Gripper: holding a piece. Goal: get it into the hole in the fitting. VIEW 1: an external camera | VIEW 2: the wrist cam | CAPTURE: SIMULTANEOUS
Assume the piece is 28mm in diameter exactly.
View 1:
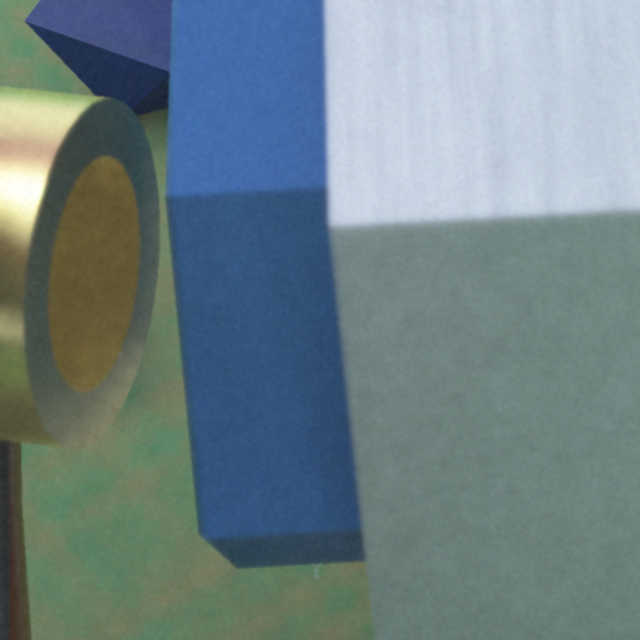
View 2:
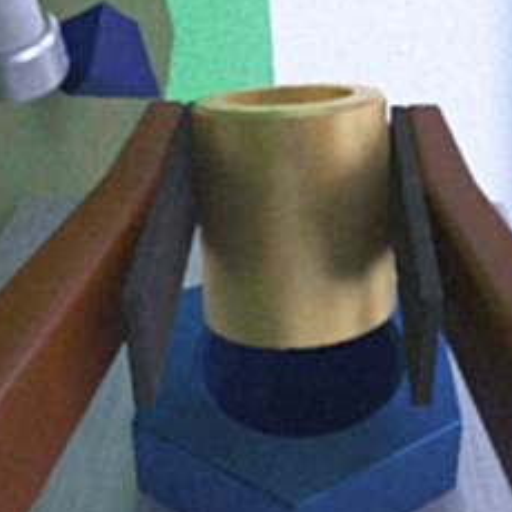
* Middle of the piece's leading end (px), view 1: (96, 274)
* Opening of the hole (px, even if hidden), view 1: (204, 271)
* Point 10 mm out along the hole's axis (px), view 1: (77, 278)
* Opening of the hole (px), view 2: (300, 350)
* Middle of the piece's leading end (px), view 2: (300, 302)
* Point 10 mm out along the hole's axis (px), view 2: (301, 296)
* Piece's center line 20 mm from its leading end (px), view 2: (293, 169)
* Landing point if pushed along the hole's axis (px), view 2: (300, 348)
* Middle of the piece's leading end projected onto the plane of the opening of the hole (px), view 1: (204, 268)

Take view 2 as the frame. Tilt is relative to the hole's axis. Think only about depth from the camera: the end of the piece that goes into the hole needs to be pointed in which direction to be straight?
Away from the camera

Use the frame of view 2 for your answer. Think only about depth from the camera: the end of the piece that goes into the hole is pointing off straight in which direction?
Toward the camera

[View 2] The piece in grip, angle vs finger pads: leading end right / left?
Right

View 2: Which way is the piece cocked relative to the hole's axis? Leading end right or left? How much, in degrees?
3 deg right

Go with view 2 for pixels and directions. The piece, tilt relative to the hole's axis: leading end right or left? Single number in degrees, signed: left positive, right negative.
-3

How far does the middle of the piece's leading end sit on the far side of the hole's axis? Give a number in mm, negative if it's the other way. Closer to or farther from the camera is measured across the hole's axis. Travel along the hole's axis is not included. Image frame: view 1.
0
